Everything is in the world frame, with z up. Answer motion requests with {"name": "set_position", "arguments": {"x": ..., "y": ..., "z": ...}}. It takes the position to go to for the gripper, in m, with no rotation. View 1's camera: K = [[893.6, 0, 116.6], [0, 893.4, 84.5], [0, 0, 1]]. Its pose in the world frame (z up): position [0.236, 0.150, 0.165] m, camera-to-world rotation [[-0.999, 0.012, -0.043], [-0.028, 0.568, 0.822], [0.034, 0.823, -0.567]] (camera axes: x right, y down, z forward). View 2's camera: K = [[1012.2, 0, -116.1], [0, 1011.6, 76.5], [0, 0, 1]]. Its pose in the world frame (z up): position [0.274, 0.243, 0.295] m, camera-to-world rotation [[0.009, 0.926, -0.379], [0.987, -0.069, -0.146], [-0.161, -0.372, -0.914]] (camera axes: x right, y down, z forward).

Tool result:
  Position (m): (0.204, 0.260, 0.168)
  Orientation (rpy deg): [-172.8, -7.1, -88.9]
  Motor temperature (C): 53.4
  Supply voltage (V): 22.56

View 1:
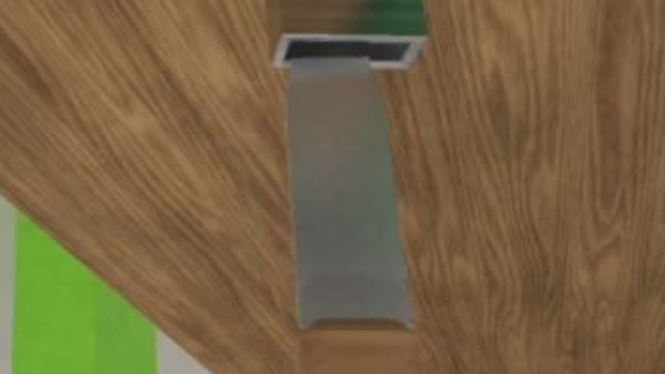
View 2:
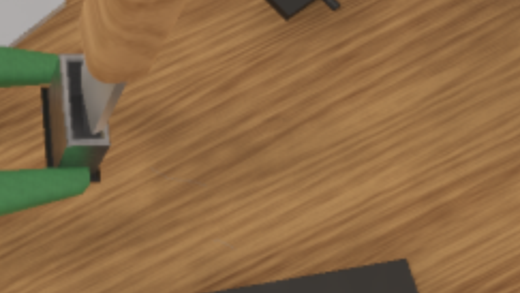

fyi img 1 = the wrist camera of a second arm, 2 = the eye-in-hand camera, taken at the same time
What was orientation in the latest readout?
[-172.8, -7.1, -88.9]
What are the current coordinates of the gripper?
(0.204, 0.260, 0.168)
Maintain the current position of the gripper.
{"name": "set_position", "arguments": {"x": 0.204, "y": 0.260, "z": 0.168}}
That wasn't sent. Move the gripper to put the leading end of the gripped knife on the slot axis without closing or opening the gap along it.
{"name": "set_position", "arguments": {"x": 0.201, "y": 0.260, "z": 0.168}}
